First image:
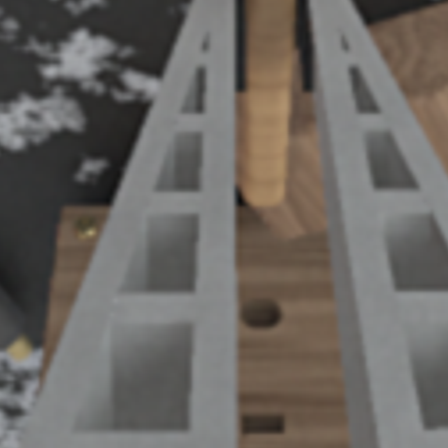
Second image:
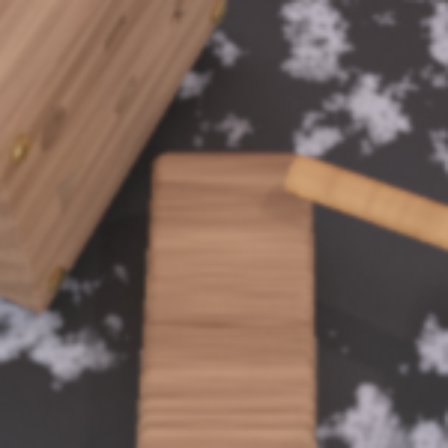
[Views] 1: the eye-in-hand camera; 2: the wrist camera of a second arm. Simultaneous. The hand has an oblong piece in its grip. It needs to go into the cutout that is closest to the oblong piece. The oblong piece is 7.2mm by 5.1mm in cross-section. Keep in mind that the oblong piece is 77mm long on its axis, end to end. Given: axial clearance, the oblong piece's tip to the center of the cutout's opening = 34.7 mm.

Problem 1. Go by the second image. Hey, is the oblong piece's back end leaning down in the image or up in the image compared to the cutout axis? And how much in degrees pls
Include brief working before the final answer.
Tip at (292, 172)
20 mm back along its center line: (394, 208)
If it were straight, that would be at (393, 213)
The difference has a component of 5.0 px up in the image
At about 5.64 px/mm, that's 5.0 / 5.64 = 0.9 mm
Its back end leans asin(0.9 / 20) = 3° that way, so its tip points down in the image
Answer: up, 3 degrees
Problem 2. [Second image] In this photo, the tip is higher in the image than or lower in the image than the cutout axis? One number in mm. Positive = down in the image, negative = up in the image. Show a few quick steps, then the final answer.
Tip at (292, 172), cutout at (125, 94)
Gap along the axis ≈ 34.7 mm
Pushed straight in, it lands at (127, 103)
Its miss has a component of 7.5 px down in the image
Scale that way ≈ 5.33 px/mm
Offset = 7.5 / 5.33 = 1.4 mm
Answer: 1.4
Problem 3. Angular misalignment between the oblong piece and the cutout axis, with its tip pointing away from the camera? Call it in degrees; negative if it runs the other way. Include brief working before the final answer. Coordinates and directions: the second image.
If it were straight, the oblong piece would be seen about 78° from end-on
It's seen about 73° from end-on
Its back end leans 78 - 73 = 5° closer to the camera, so its tip points farther from the camera
Answer: 5
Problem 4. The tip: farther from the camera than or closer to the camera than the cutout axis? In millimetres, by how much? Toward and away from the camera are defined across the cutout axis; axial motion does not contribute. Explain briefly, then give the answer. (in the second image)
The second image: tip at (292, 172), cutout at (125, 94)
The first image: tip at (263, 193), cutout at (260, 313)
Let g be the gap along the axis, d the offset away from the second image's camera, and s the offset downward in the second image
s ≈ 1.4 mm
In the second image it looks 33.7 mm out along the axis: 0.95 g + 0.32 d = 33.7
In the first image it looks 19.5 mm out along the axis: 0.49 g + 0.76 d + 0.43 s = 19.5
Solving: g = 34.6 mm, d = 2.5 mm
Answer: farther, 2.5 mm
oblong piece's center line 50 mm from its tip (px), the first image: (269, 19)
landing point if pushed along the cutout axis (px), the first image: (260, 298)
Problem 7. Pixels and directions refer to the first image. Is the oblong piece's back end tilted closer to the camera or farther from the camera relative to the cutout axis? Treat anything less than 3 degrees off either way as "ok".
closer
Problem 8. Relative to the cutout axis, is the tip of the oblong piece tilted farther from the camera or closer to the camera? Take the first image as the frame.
farther
